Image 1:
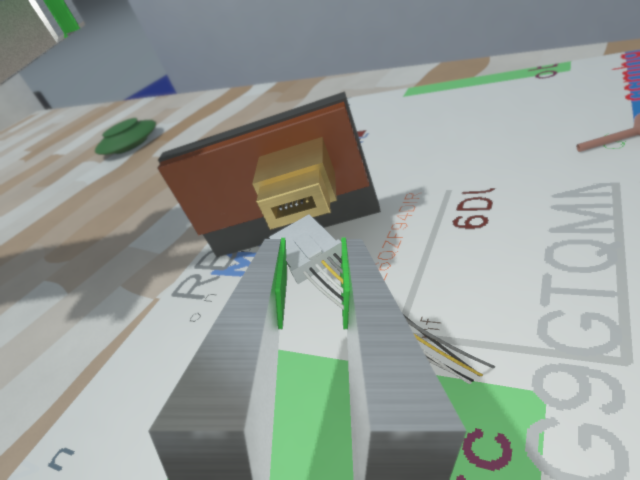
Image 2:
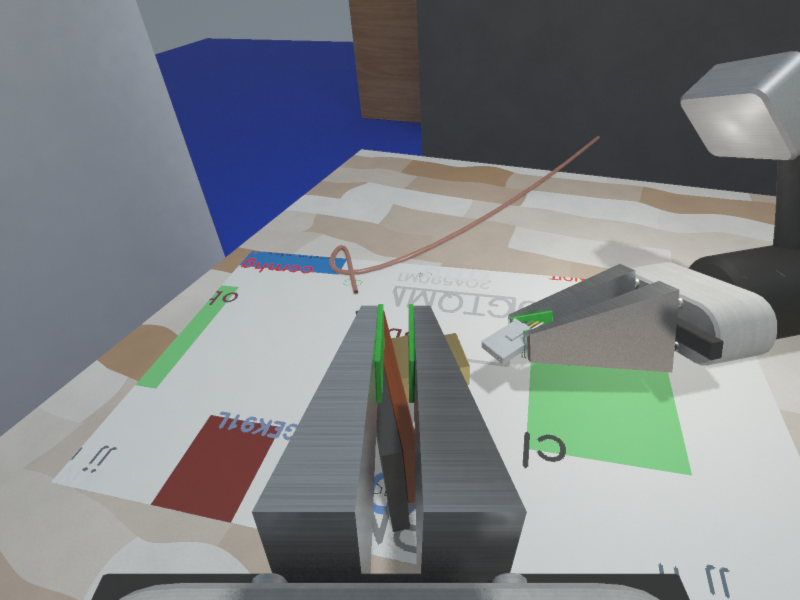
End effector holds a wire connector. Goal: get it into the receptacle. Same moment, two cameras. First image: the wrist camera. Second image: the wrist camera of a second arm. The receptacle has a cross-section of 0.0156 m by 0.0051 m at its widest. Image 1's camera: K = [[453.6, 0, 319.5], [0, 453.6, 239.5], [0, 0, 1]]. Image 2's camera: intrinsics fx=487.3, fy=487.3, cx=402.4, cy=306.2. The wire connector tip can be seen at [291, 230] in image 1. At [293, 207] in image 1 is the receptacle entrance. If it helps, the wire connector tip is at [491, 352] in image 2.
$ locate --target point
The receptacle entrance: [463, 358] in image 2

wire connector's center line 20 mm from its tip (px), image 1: [314, 257]
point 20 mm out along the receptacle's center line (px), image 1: [290, 241]
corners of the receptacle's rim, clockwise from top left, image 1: [270, 207], [312, 195], [316, 207], [275, 219]
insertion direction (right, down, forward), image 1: [0.00, -0.59, 0.80]
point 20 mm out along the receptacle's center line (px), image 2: [503, 350]
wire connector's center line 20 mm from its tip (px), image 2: [521, 334]
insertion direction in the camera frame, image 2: [-0.98, 0.16, -0.11]
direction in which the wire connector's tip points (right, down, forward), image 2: [-0.81, 0.43, -0.40]
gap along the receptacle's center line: 14.2 mm
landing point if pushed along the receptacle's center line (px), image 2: [463, 358]
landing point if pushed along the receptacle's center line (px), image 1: [293, 207]

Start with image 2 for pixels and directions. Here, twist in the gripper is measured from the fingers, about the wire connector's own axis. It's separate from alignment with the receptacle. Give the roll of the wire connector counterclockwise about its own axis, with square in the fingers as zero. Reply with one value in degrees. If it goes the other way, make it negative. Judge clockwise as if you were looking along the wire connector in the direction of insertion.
22

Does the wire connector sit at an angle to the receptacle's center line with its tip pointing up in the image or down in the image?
down

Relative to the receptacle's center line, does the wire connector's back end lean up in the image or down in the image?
up

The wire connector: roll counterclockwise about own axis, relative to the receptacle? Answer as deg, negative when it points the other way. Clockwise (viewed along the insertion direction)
2

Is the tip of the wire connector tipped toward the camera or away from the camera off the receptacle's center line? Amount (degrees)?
toward, 16 deg

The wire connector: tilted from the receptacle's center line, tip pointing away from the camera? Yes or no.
no
